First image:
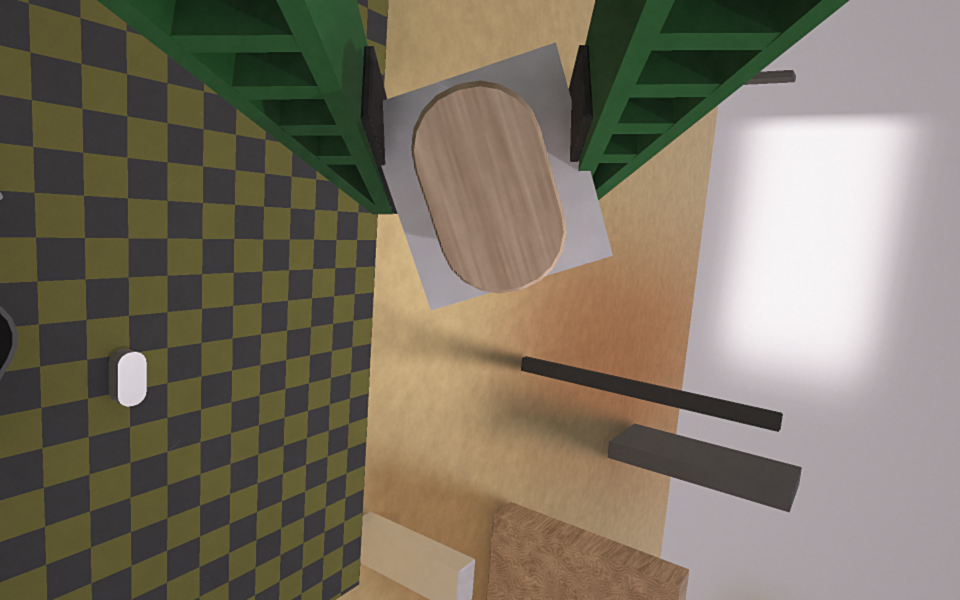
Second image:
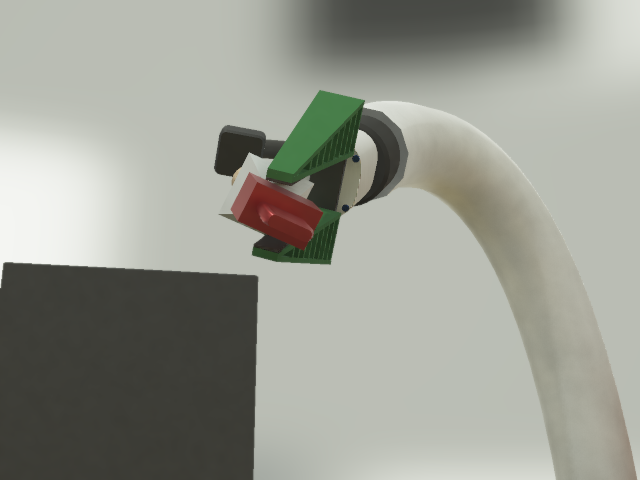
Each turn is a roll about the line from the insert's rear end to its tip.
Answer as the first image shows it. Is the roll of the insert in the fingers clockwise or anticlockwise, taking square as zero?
anticlockwise
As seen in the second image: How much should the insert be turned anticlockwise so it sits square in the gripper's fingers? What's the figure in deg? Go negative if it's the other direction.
17.1
